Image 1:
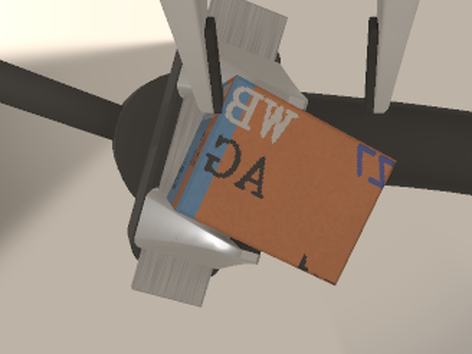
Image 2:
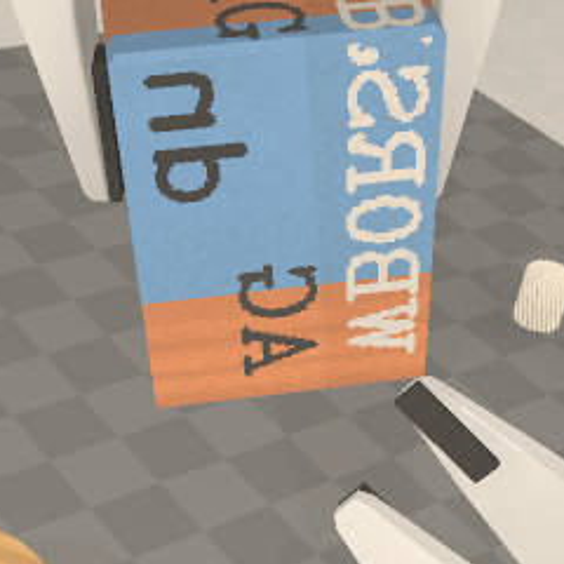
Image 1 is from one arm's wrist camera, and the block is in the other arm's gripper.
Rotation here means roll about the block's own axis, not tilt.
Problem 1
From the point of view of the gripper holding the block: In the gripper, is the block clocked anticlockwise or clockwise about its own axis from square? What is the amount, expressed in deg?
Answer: anticlockwise, 9 degrees

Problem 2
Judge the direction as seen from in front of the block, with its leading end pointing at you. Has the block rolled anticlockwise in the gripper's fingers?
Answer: no

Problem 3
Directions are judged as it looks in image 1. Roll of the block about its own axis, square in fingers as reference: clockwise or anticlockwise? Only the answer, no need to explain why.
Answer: clockwise
